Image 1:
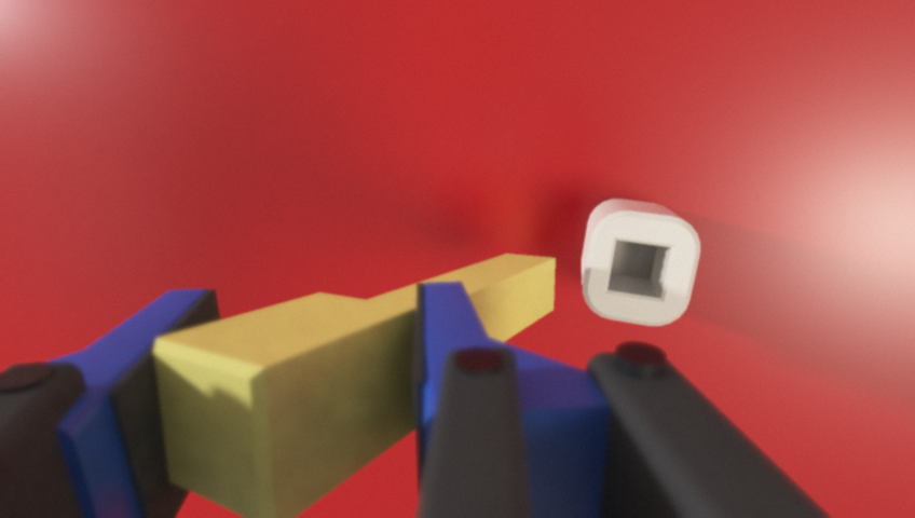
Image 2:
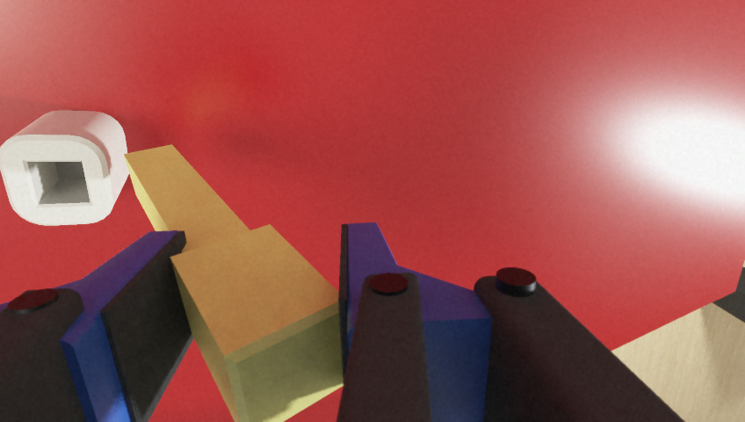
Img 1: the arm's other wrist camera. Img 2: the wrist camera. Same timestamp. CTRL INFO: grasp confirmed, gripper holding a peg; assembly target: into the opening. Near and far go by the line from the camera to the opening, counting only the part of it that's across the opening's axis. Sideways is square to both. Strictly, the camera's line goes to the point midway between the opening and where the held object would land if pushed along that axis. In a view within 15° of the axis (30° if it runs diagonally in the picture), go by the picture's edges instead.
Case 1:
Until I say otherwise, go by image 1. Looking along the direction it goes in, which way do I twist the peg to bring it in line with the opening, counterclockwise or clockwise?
Twist it 7° clockwise.

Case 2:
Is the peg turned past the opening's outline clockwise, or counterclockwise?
counterclockwise

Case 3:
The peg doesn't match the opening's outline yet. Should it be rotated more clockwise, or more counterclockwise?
It should be rotated more clockwise.

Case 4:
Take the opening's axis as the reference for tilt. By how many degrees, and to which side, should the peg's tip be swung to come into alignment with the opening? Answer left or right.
18 degrees, left

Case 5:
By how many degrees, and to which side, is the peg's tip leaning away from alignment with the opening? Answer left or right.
18 degrees, right

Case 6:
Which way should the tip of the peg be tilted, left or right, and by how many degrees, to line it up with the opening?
Left, 18 degrees

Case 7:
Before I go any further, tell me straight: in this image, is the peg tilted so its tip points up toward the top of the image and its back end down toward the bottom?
No

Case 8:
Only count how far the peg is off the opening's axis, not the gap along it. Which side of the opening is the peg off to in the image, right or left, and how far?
Left, 25 mm

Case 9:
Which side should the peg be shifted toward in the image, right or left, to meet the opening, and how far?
Right, 25 mm

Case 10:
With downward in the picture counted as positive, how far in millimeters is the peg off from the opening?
+3 mm

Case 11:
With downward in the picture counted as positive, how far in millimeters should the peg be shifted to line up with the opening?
-3 mm

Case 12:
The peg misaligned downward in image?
Yes
